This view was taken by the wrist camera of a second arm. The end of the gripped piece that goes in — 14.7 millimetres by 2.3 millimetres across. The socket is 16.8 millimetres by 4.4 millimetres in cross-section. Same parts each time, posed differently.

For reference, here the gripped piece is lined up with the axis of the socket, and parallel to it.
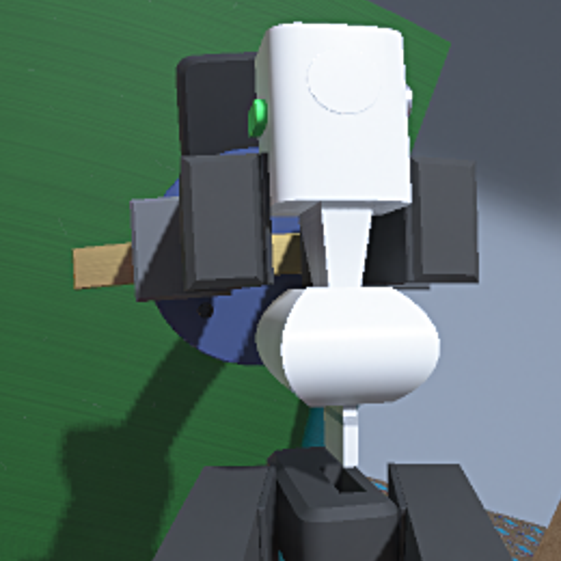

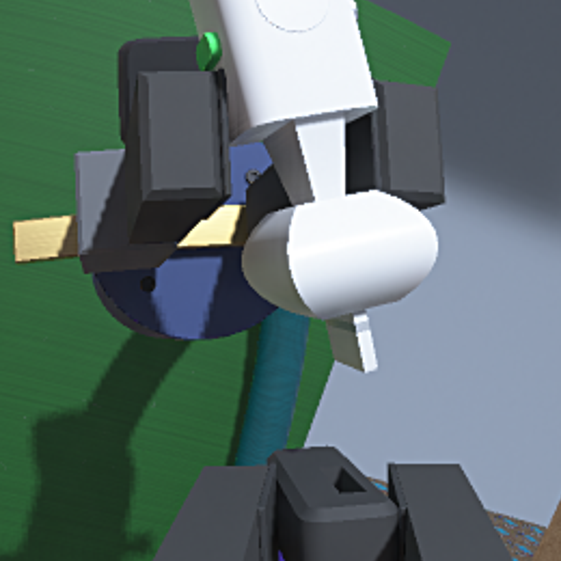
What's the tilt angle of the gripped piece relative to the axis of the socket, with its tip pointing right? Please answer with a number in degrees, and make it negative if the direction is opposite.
10
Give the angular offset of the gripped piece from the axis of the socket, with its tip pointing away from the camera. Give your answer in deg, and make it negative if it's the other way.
7
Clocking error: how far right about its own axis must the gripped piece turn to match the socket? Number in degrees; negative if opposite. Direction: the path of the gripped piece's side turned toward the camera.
-6
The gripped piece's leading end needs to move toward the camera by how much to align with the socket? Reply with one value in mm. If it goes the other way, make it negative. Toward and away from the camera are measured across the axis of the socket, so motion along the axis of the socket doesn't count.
4.5

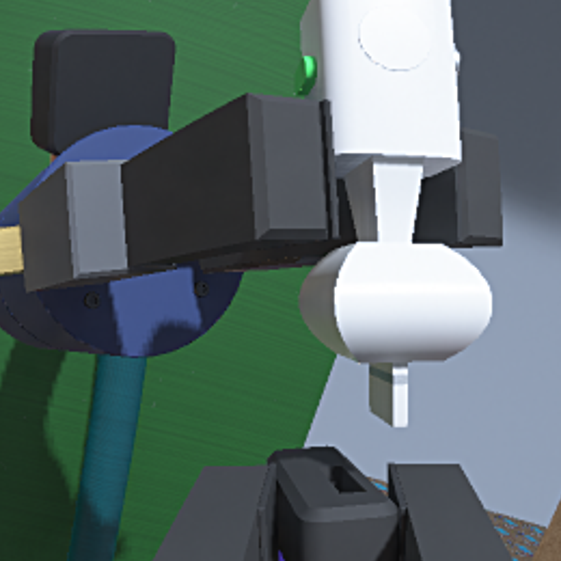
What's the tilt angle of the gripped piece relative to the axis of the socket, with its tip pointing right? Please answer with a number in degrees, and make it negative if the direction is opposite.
0
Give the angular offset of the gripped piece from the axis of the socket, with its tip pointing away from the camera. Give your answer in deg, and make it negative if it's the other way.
0
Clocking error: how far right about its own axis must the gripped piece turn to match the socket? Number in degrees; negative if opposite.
1
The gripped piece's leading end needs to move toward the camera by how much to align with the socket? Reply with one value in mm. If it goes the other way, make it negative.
-0.8

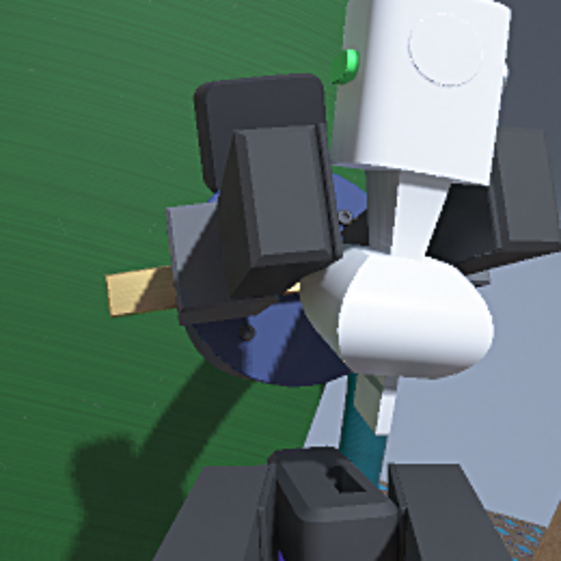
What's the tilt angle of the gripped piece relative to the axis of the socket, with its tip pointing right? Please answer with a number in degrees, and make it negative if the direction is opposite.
-9
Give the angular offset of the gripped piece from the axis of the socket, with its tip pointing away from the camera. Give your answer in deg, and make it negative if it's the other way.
8
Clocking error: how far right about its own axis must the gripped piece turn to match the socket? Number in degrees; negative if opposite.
0
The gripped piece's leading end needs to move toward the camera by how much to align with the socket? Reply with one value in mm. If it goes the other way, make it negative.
1.8

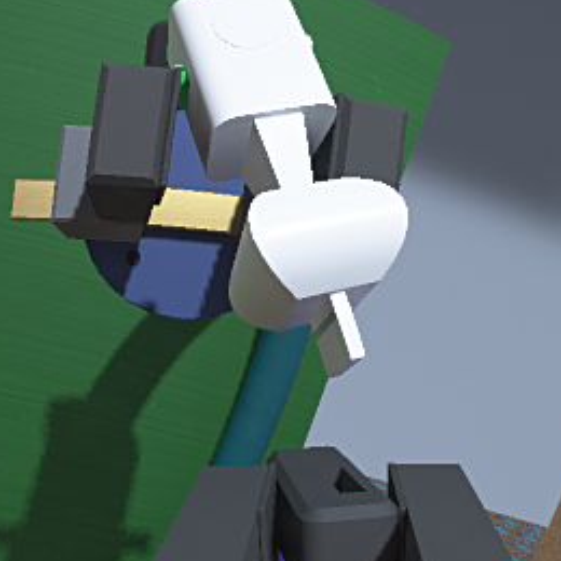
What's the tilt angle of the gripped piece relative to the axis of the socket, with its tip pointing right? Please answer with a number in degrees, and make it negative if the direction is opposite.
16
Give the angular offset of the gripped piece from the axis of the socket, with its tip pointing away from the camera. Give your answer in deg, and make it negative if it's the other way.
-15
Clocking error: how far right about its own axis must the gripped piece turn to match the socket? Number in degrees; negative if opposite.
-4
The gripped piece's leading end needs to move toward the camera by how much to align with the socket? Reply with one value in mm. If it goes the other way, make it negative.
-4.8

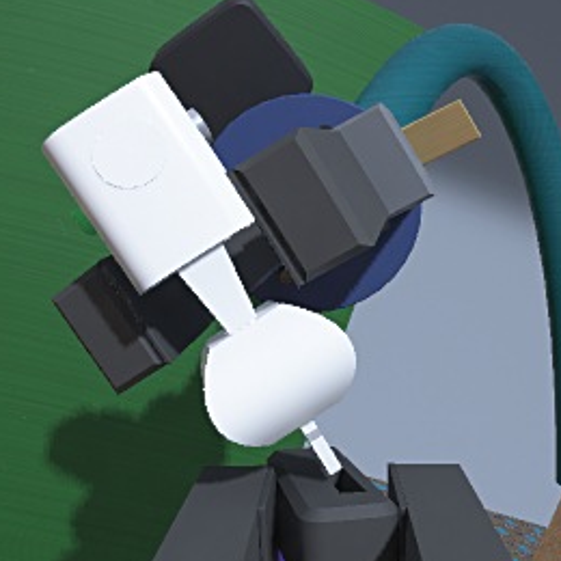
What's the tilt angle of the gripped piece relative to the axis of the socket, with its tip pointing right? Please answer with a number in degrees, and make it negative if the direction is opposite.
29
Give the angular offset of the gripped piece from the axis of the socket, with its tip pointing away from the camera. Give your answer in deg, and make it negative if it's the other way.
8
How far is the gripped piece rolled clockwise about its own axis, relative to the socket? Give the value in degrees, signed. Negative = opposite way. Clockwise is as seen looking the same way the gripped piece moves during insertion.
2
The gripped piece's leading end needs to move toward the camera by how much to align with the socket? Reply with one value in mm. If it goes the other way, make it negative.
3.8

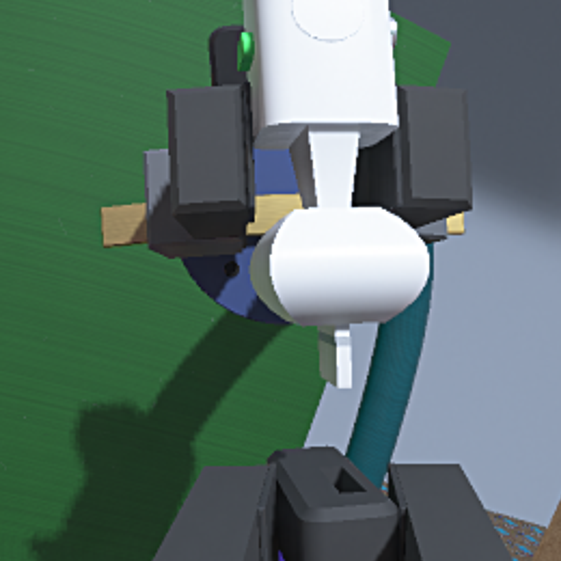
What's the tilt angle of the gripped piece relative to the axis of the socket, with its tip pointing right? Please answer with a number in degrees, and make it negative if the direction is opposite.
1
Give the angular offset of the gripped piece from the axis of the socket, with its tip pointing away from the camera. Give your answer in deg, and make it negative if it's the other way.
1
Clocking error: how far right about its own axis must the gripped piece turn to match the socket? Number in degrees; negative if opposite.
1
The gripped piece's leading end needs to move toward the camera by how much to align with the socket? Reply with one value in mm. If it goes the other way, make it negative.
2.0

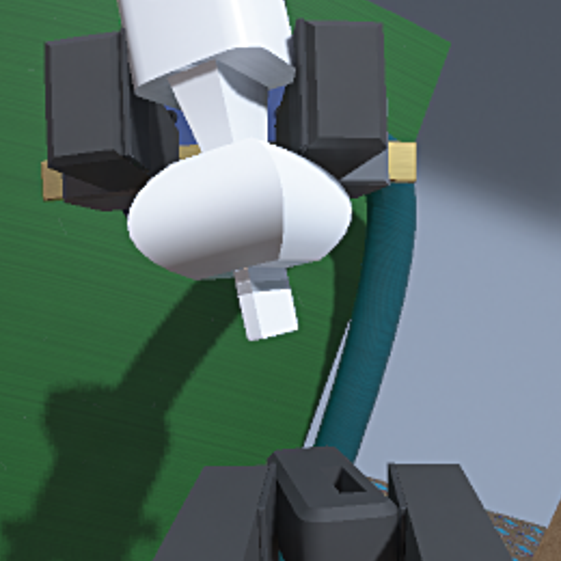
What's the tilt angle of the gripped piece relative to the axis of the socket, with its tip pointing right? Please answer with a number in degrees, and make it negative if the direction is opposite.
9
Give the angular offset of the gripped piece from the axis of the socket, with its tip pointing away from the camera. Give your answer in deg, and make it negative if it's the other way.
-2
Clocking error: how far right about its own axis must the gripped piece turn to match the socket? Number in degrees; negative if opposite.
31
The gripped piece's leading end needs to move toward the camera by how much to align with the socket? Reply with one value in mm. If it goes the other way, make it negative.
-7.5
